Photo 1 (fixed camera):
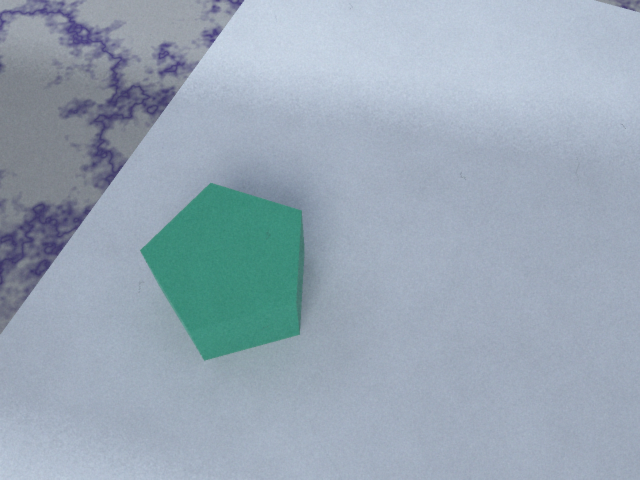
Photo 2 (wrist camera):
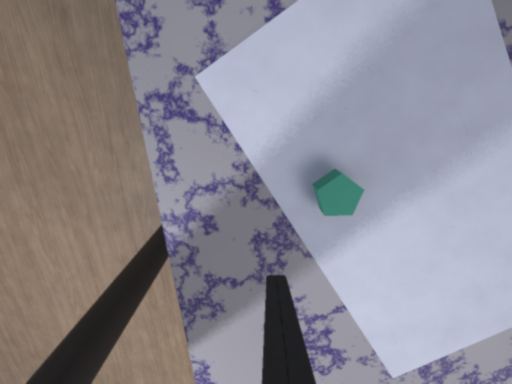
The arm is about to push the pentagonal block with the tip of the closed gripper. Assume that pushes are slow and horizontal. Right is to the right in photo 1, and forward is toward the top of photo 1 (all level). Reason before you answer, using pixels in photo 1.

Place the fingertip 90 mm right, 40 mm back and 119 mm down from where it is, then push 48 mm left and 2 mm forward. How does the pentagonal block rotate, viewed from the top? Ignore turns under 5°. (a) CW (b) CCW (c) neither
Center of mass: (233, 271)
Path: (410, 219) to (235, 215)
Looking along the push, its line passes 16 mm right of the center of mass.
Pushing on the right turns it counterclockwise.
Answer: b
